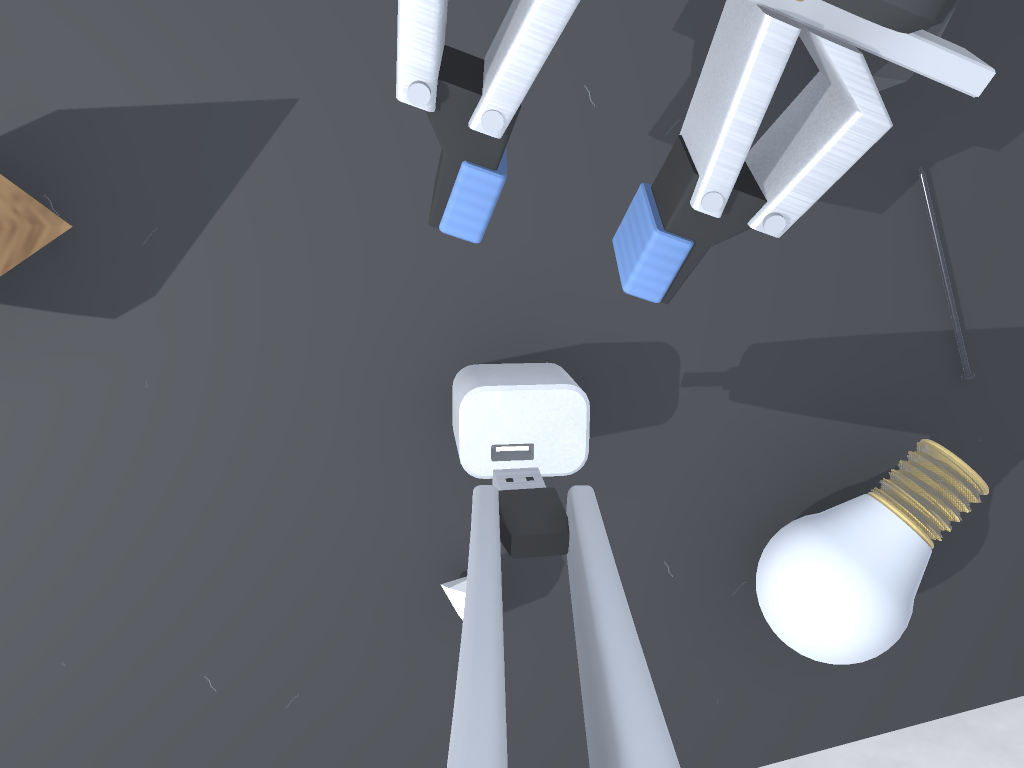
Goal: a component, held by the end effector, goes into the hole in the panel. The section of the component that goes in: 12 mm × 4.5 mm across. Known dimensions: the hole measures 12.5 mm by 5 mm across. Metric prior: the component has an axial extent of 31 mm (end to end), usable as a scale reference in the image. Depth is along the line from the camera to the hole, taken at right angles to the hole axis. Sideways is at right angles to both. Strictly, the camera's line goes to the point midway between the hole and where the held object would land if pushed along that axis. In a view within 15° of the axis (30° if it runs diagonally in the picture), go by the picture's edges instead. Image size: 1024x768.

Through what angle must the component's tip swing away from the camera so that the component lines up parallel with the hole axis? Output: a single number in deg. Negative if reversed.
12

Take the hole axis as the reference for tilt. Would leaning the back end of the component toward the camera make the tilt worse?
No

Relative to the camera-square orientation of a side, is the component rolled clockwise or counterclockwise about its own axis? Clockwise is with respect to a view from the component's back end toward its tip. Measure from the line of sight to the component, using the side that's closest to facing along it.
Clockwise
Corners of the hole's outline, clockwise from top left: (491, 444), (534, 443), (534, 459), (491, 461)
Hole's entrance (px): (512, 452)
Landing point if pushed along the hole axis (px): (503, 446)
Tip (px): (515, 475)

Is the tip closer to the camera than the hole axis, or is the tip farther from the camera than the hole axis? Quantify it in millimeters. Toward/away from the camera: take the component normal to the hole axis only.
2.6 mm closer

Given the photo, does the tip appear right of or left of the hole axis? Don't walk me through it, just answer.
Left

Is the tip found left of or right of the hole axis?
Left
